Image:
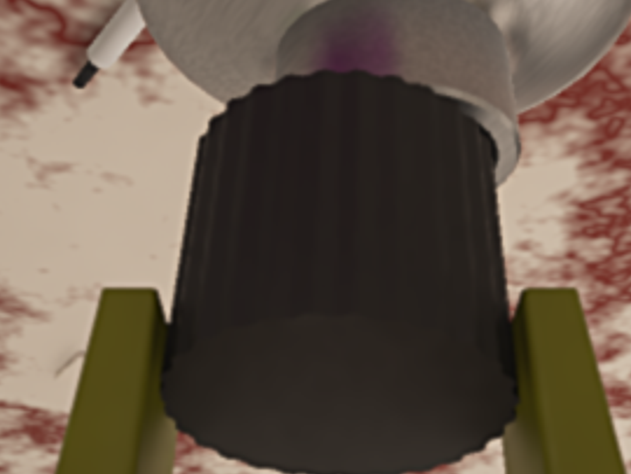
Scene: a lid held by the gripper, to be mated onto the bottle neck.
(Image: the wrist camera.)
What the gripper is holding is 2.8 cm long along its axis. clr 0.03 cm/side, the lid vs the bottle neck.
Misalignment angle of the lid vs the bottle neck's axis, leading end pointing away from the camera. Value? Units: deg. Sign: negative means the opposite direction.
+6

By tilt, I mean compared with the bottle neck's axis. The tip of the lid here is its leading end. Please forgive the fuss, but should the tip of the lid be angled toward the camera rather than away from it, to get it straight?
Yes

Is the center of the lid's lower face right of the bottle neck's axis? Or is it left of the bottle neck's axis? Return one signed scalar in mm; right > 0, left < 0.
-6.0

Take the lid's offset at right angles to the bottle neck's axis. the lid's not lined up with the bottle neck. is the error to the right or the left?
to the left

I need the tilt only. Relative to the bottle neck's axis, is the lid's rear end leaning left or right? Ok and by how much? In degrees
Left, 1°

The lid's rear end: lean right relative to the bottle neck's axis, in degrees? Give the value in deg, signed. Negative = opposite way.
-1

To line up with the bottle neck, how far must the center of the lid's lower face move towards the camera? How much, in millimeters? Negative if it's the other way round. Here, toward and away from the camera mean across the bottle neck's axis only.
-3.8
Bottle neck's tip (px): (395, 162)
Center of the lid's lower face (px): (343, 171)
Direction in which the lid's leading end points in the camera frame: [0.03, -0.70, 0.72]
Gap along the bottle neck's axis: 3.4 mm
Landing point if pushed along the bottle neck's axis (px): (343, 145)
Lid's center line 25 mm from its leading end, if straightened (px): (345, 392)
